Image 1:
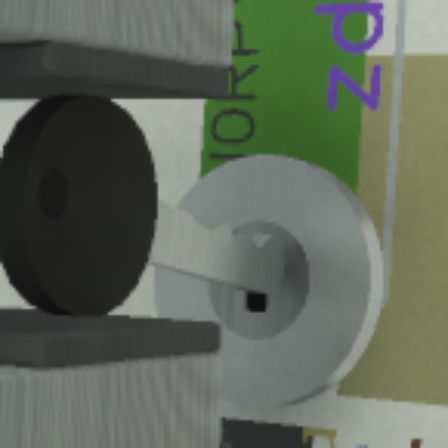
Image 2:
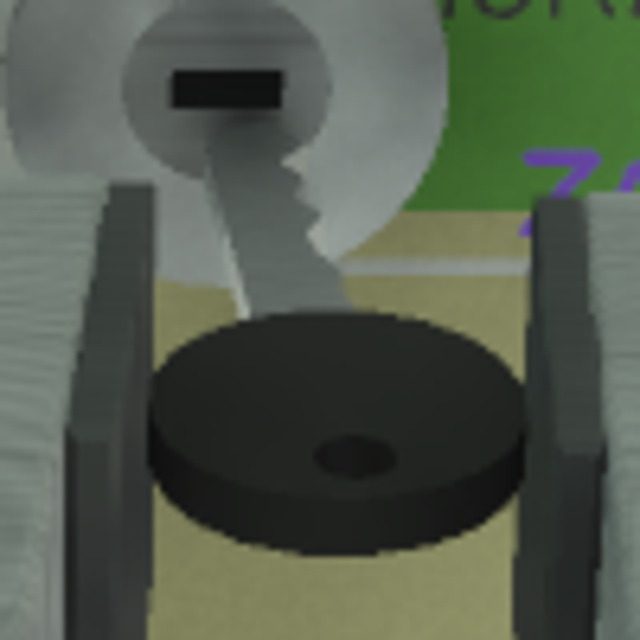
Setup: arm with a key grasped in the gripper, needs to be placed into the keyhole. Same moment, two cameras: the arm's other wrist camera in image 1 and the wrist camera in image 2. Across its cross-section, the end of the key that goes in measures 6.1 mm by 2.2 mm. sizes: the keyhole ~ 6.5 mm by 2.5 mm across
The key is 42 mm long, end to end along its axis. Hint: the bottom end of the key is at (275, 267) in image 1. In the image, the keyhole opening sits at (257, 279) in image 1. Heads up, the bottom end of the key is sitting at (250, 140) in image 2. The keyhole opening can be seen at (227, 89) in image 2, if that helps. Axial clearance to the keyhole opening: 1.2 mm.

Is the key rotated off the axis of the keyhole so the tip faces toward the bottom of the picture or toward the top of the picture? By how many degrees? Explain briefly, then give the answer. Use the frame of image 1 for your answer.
Tip at (275, 267)
30 mm back along its center line: (101, 212)
If it were straight, that would be at (99, 247)
The difference has a component of 35.1 px toward the top of the picture
At about 11.67 px/mm, that's 35.1 / 11.67 = 3.0 mm
Its back end leans asin(3.0 / 30) = 6° that way, so its tip points toward the bottom of the picture
So: 6° down
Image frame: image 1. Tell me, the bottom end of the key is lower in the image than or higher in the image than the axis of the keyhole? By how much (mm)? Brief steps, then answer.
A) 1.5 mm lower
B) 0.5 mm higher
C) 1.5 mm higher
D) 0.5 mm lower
Tip at (275, 267), keyhole at (257, 279)
Gap along the axis ≈ 1.2 mm
Pushed straight in, it lands at (281, 267)
Its miss has a component of 14.6 px toward the top of the picture
Scale that way ≈ 9.84 px/mm
Offset = 14.6 / 9.84 = 1.5 mm
So: C
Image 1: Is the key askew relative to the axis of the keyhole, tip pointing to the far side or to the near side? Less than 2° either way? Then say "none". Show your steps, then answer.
If it were straight, the key would be seen about 30° from end-on
It's seen about 31° from end-on
Its back end leans 31 - 30 = 1° to the far side, so its tip points to the near side
So: none
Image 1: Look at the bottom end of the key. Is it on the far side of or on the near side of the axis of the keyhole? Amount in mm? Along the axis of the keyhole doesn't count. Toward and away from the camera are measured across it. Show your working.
Image 1: tip at (275, 267), keyhole at (257, 279)
Image 2: tip at (250, 140), keyhole at (227, 89)
Let g be the gap along the axis, d the offset away from image 1's camera, and s the offset downward in image 1
s ≈ -1.5 mm
In image 1 it looks -1.7 mm out along the axis: 0.51 g + 0.86 d + 0.01 s = -1.7
In image 2 it looks 3.0 mm out along the axis: 0.42 g - 0.9 d - 0.09 s = 3.0
Solving: g = 1.2 mm, d = -2.6 mm
So: 2.6 mm to the near side
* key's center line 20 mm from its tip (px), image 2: (299, 302)
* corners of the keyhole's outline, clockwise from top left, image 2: (171, 69), (283, 69), (282, 108), (170, 108)
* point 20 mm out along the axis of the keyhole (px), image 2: (235, 248)
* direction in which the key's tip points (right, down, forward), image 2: [-0.18, -0.37, 0.91]
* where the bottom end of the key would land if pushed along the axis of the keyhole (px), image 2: (250, 131)
